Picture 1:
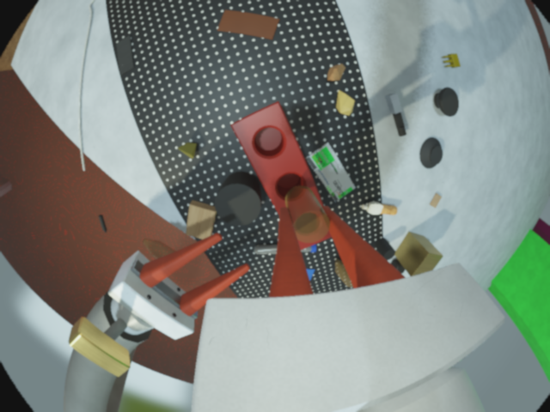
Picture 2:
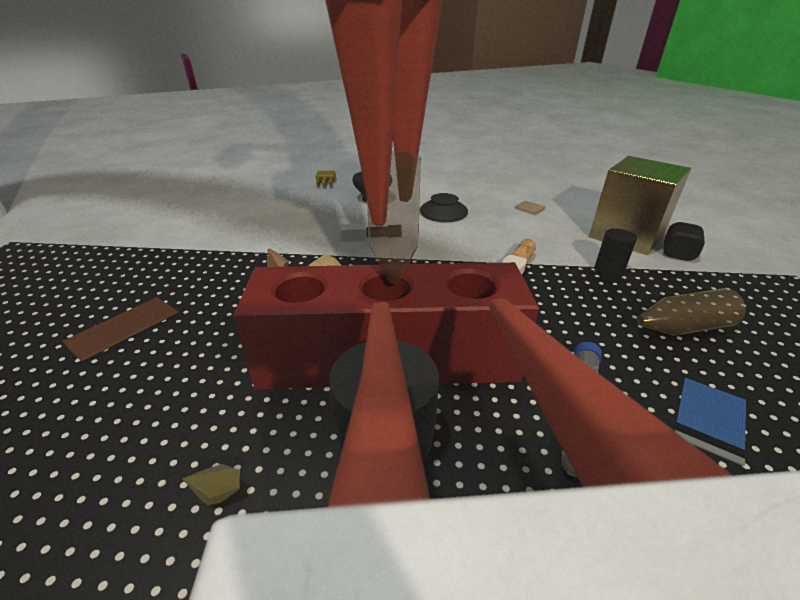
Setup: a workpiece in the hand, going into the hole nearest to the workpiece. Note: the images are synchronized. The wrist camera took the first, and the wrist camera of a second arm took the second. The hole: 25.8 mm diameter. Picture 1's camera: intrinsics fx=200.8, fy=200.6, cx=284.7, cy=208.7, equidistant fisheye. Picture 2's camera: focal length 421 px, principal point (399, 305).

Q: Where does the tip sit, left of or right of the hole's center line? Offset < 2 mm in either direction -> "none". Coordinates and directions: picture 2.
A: right
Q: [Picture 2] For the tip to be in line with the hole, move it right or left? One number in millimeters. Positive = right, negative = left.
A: -4
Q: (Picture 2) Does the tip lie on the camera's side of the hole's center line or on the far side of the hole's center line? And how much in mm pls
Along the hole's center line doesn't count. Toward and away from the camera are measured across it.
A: 3 mm to the far side
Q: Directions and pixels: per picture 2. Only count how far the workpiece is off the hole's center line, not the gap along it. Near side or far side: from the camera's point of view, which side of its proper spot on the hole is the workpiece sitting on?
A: Far side
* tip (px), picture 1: (295, 189)
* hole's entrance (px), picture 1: (291, 187)
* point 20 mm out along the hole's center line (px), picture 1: (294, 195)
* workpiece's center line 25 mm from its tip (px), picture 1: (300, 201)
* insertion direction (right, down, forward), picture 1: [-0.10, -0.47, 0.88]
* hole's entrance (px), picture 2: (386, 284)
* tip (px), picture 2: (394, 281)
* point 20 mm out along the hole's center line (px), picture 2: (385, 251)
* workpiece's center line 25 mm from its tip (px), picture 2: (393, 239)
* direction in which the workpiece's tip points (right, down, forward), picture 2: [0.00, 0.81, 0.59]
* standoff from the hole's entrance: 0 mm
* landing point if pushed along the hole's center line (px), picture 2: (394, 281)
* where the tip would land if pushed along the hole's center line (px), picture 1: (295, 189)
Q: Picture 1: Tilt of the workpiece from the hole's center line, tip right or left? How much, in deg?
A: 1° left
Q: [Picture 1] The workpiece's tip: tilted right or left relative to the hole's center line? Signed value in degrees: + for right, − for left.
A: -1
